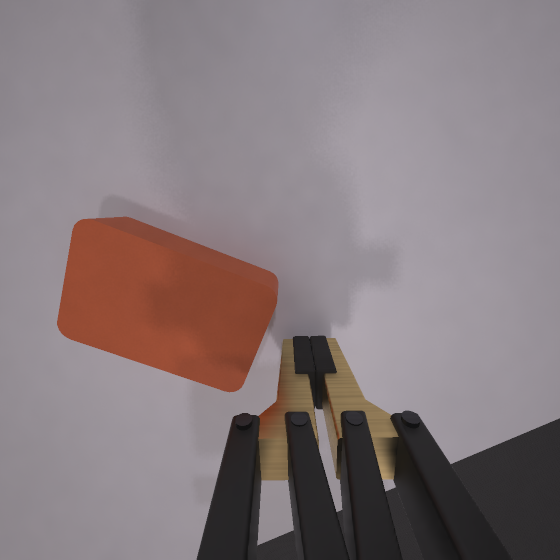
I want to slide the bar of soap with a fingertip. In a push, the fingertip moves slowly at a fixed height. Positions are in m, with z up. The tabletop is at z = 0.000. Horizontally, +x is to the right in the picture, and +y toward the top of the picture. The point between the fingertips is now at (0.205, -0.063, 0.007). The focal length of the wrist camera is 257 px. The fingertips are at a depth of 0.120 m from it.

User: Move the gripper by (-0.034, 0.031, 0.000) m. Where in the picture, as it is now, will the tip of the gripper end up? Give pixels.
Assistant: (233, 289)

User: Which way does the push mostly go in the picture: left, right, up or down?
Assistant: left

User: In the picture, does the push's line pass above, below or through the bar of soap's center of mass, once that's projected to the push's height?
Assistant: Above it

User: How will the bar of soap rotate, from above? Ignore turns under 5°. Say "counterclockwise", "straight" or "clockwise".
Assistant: counterclockwise
